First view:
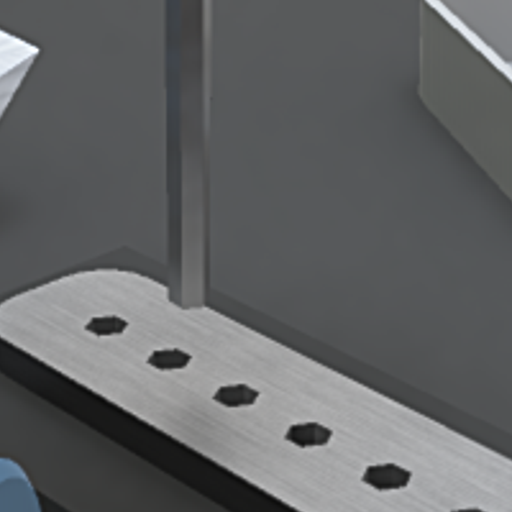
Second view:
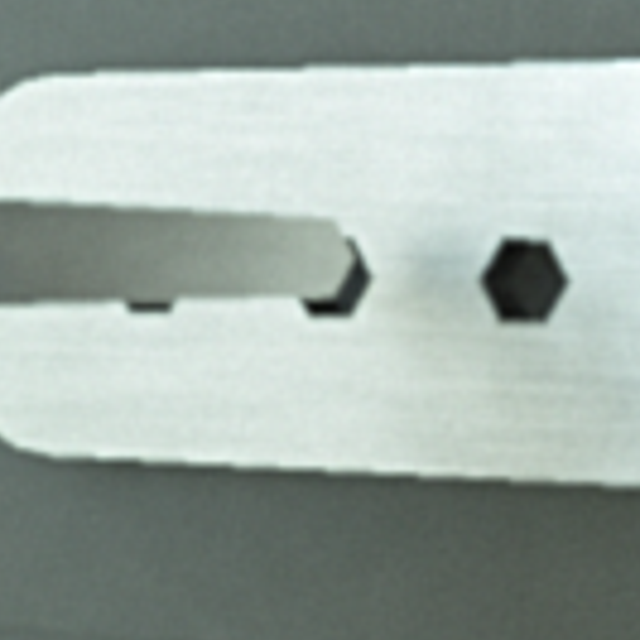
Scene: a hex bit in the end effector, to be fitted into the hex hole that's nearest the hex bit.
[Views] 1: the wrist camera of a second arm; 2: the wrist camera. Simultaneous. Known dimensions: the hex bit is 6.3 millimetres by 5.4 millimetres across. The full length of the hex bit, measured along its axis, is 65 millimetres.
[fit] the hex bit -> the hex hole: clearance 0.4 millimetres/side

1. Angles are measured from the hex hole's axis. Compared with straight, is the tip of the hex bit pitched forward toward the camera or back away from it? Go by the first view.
The tip is pitched back away from the camera.
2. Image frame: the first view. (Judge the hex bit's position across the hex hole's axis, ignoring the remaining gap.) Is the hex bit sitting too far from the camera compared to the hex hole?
No
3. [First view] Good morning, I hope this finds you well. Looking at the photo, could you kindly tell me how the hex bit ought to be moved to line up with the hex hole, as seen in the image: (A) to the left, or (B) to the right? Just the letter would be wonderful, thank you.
A
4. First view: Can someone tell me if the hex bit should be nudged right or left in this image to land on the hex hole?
It should be nudged left.
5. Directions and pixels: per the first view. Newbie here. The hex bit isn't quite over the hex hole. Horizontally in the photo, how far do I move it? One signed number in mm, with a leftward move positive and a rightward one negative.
+3.3 mm
